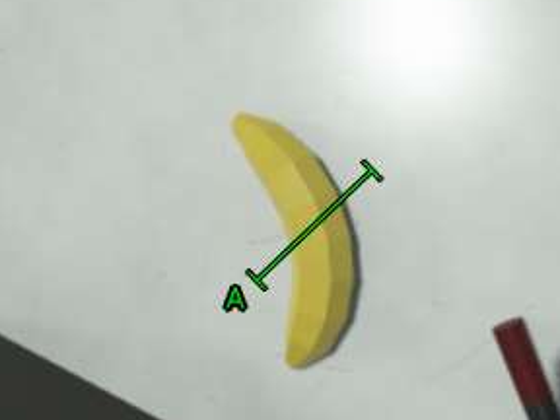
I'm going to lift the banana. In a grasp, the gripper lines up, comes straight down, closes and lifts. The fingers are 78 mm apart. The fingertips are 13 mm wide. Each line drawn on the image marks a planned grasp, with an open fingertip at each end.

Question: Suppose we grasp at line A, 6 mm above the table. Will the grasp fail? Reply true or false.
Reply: false
